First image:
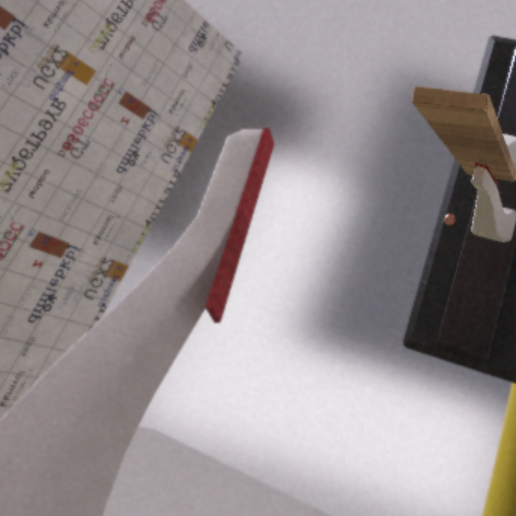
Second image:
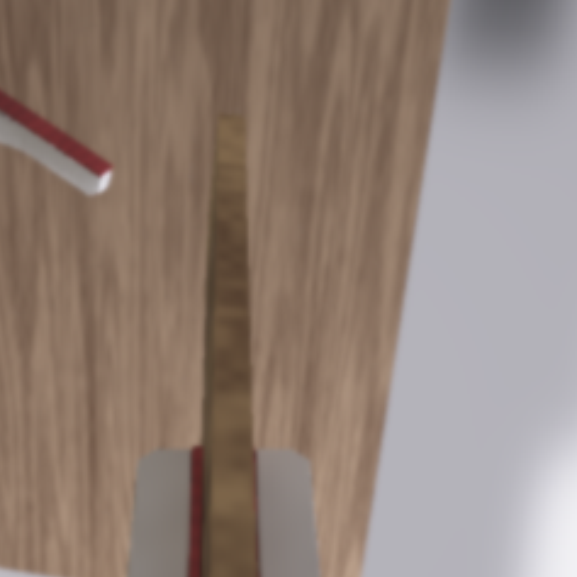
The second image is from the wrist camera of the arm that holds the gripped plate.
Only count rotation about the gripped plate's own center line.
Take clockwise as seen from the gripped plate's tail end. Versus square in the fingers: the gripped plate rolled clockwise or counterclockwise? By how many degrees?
6 degrees clockwise

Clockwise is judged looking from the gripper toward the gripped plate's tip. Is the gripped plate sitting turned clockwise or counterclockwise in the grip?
Clockwise

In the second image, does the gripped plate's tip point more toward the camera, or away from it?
Away

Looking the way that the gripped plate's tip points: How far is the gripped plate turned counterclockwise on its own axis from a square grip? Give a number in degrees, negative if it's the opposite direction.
-6

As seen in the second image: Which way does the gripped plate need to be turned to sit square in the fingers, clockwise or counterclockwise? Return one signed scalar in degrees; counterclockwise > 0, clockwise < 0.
6
